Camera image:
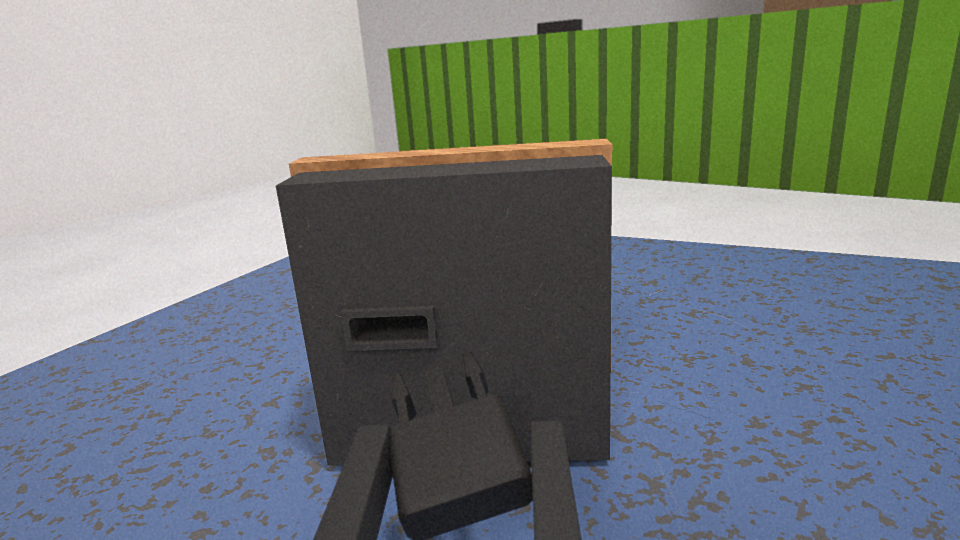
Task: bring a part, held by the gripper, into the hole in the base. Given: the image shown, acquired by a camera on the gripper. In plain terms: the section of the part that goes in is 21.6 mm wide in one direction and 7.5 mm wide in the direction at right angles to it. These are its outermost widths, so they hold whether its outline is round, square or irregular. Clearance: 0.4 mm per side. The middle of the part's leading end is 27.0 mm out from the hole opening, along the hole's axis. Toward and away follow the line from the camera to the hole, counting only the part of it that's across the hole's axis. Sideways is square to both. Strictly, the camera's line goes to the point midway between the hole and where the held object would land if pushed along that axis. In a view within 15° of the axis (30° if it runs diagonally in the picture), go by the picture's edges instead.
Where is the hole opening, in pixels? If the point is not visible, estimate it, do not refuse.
[388, 330]

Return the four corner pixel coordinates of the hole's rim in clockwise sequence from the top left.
[348, 318], [426, 315], [429, 342], [352, 344]

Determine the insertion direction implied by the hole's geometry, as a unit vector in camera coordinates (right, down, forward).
[0.06, -0.35, 0.94]

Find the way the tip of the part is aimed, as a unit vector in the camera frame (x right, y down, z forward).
[-0.23, -0.51, 0.83]

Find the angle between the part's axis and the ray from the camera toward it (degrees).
41

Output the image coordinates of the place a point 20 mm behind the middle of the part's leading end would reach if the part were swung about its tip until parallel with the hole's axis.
[423, 422]

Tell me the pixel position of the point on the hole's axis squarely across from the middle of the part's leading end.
[366, 378]

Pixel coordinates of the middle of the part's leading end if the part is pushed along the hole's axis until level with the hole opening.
[447, 326]

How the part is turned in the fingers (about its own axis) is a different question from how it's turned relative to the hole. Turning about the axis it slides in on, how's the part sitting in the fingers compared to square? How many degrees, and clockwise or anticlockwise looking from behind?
7 degrees anticlockwise

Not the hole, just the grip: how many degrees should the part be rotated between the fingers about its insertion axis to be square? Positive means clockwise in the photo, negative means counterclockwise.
7°

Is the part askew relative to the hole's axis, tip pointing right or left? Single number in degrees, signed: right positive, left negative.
-19

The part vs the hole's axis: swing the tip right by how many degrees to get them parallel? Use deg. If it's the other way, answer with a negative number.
19

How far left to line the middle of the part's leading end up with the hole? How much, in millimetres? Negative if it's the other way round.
15

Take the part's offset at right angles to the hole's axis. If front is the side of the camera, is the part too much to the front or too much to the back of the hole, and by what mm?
Too much to the front, 7 mm.

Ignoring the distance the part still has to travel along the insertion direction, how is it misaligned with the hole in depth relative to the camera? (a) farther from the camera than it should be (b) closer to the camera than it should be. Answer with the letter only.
b

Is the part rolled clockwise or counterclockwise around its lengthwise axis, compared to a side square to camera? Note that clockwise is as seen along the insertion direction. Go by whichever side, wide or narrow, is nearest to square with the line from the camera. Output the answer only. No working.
Counterclockwise

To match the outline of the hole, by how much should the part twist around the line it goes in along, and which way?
Clockwise, 8°.

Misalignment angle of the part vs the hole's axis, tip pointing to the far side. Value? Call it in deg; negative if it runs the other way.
-5
